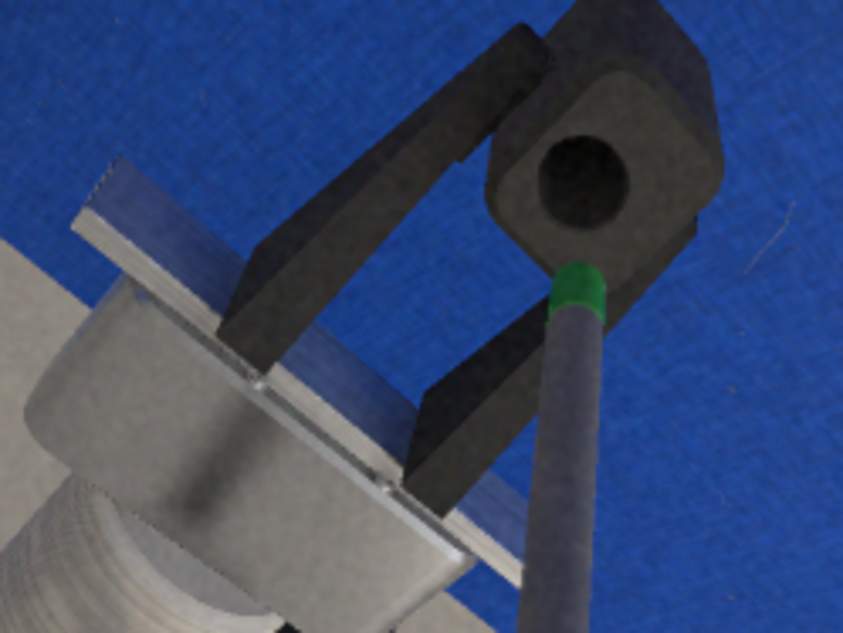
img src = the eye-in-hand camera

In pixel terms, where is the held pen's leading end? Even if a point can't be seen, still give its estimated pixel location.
(578, 284)

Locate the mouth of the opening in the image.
(581, 183)

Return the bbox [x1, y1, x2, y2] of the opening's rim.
[536, 137, 626, 228]

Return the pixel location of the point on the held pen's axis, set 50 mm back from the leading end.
(564, 468)

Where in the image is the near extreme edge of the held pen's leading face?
(578, 265)

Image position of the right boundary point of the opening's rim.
(626, 184)

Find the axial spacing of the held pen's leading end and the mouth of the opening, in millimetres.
27 mm

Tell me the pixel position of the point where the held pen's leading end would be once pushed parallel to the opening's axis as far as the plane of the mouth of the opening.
(580, 214)

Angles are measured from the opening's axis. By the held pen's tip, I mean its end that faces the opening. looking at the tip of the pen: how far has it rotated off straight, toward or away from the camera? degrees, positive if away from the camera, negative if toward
-2°

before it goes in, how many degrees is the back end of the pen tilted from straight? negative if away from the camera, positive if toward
-2°

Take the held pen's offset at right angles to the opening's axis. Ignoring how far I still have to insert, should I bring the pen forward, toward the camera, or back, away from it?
I should bring it forward.

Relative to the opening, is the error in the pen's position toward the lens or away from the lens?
Away from the lens

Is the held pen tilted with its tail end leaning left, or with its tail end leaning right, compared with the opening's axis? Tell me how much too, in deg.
left, 1 deg

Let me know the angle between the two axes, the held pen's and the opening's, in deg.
3 deg

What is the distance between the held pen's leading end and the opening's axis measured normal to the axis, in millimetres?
5 mm
